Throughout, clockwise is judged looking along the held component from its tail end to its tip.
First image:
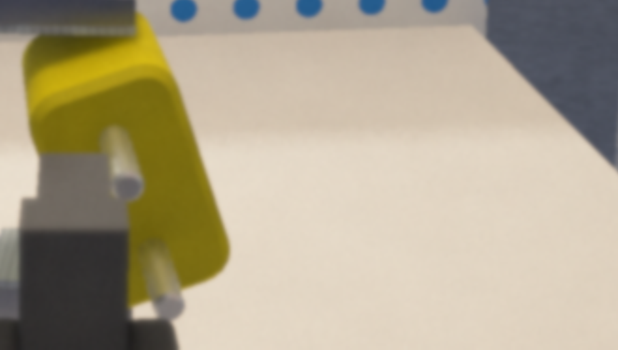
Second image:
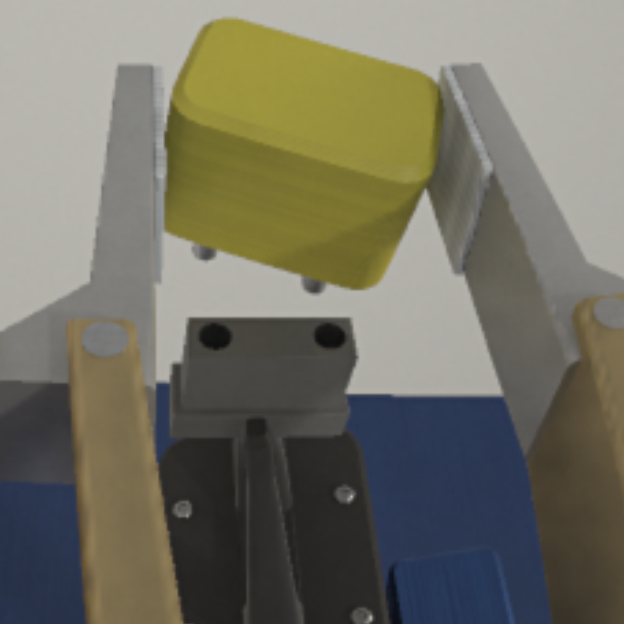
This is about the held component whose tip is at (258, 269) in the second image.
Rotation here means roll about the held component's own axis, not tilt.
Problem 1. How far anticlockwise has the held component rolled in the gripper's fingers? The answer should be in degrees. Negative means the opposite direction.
-18.7

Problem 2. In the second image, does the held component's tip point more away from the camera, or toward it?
Away

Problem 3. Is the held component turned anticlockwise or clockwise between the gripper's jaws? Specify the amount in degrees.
18.7 degrees clockwise
